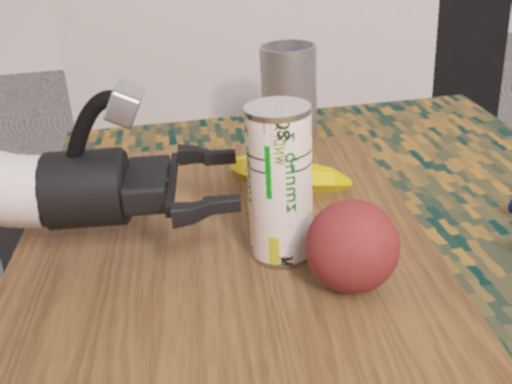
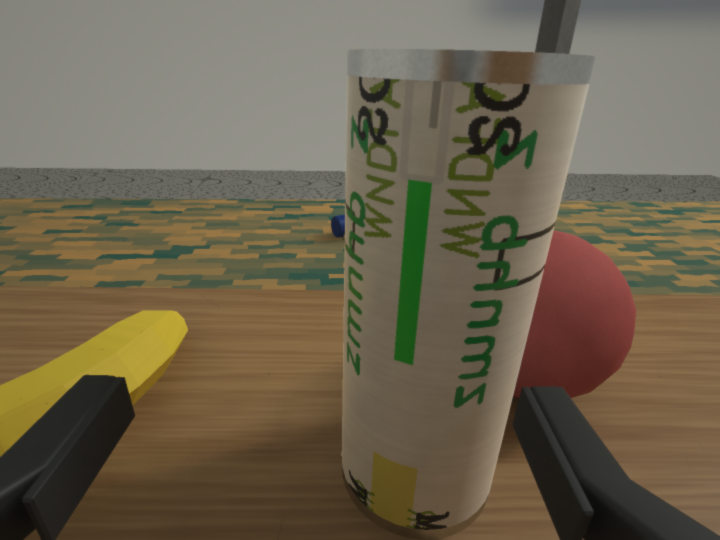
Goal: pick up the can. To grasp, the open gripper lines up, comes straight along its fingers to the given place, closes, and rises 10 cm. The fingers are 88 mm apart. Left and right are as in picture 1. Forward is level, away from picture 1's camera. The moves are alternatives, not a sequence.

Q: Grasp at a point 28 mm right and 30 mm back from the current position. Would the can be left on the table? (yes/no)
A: no

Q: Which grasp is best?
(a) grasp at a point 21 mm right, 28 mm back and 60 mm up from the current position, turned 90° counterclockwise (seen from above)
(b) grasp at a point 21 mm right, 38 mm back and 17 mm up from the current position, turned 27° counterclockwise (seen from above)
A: (a)

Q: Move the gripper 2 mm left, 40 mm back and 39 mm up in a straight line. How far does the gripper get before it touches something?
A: All the way

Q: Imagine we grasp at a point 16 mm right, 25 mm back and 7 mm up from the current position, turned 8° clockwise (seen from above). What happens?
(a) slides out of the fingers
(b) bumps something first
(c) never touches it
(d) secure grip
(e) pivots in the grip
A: a

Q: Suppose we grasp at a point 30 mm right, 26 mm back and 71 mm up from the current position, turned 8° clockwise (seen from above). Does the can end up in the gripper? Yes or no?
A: Yes

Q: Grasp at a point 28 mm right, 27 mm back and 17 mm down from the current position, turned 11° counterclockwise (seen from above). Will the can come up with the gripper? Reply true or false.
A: true
